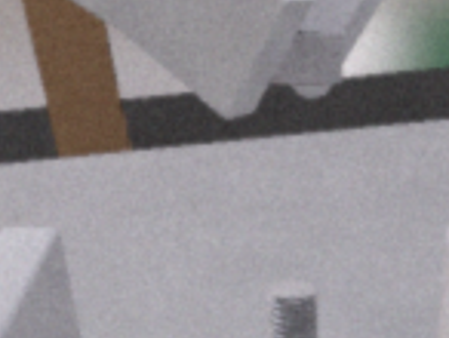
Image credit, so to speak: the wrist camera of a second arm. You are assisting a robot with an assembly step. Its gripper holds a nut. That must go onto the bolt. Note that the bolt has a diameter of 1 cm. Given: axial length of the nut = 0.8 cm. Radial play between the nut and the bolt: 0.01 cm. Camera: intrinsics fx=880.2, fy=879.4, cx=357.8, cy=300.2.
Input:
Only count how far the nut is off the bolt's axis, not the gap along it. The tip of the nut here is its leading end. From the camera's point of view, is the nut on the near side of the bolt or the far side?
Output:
The far side.
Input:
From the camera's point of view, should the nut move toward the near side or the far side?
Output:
Toward the near side.
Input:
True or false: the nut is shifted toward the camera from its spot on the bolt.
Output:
False
